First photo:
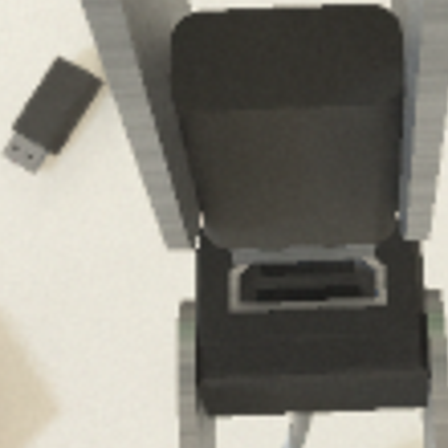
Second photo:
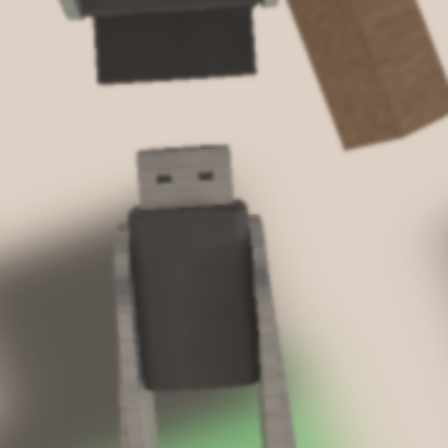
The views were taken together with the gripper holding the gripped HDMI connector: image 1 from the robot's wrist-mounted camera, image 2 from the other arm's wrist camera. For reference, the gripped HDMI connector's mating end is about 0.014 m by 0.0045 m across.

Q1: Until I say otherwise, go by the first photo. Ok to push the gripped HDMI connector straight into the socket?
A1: Yes. It's lined up and straight, so push it straight in.
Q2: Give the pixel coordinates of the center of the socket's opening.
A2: (307, 278)
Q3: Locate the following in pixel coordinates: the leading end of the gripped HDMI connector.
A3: (303, 241)
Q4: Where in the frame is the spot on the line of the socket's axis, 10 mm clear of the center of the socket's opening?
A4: (303, 242)
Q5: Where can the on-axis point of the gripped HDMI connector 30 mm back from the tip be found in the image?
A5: (290, 100)
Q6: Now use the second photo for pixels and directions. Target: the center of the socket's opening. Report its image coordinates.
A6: (178, 79)
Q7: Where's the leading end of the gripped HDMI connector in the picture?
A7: (183, 147)
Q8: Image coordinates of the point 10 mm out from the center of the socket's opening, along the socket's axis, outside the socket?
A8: (182, 145)
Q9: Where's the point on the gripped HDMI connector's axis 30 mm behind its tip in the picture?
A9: (198, 336)
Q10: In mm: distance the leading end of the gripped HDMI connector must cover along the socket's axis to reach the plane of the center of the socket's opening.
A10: 10.3 mm
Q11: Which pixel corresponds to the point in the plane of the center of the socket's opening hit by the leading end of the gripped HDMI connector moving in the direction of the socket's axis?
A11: (178, 79)
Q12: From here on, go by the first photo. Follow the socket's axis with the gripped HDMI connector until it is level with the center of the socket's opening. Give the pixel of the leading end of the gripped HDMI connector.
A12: (307, 278)
